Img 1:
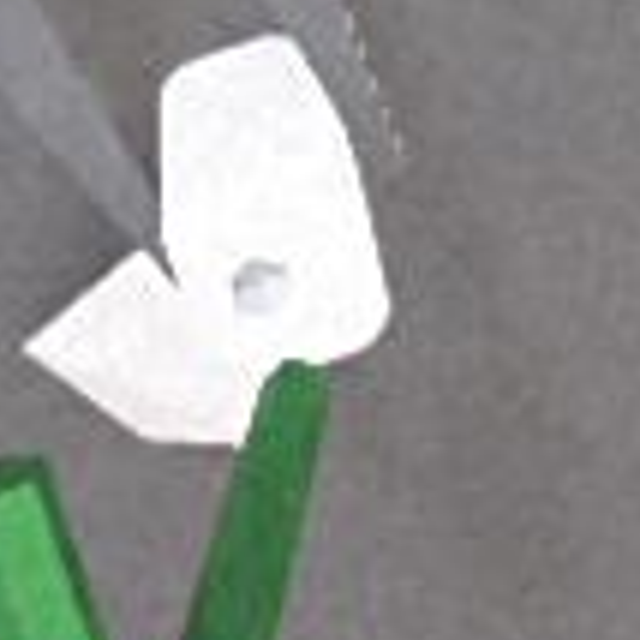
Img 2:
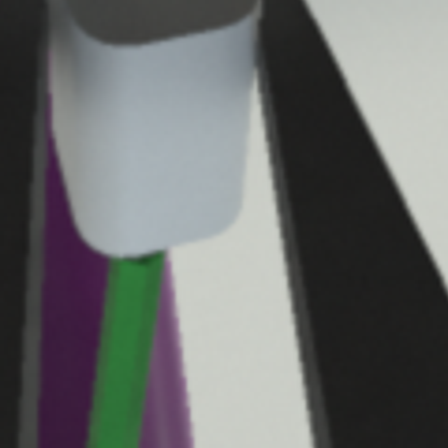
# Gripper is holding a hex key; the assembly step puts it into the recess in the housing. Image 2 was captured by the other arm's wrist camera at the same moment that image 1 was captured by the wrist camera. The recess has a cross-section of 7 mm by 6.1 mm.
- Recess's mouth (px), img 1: [261, 290]
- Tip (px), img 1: [297, 387]
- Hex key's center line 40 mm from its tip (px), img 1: [237, 604]
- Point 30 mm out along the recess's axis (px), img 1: [279, 451]
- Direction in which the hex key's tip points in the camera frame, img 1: [0.15, -0.28, 0.95]
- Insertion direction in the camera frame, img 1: [-0.02, -0.38, 0.93]
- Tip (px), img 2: [140, 242]
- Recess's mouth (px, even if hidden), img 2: [128, 167]
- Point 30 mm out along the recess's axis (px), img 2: [127, 317]
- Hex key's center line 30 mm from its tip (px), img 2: [117, 414]
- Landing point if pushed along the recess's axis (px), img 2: [141, 151]
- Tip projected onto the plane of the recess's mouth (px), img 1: [285, 298]
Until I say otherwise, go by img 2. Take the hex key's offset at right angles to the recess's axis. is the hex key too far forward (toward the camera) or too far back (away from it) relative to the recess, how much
too far back, 2.0 mm
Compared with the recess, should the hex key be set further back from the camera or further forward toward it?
Further forward
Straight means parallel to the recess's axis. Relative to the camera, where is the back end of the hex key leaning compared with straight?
Toward the camera
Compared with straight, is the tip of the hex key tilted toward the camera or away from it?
The tip is tilted 10.0° away from the camera.
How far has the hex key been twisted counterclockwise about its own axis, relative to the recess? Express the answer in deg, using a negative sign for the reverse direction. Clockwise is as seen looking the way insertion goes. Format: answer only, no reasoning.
-1.3
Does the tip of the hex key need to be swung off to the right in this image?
No.
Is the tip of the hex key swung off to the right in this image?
Yes.
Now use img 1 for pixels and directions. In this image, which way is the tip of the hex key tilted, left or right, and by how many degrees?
Right, 8.9 degrees
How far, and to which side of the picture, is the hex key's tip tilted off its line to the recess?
8.9° to the right
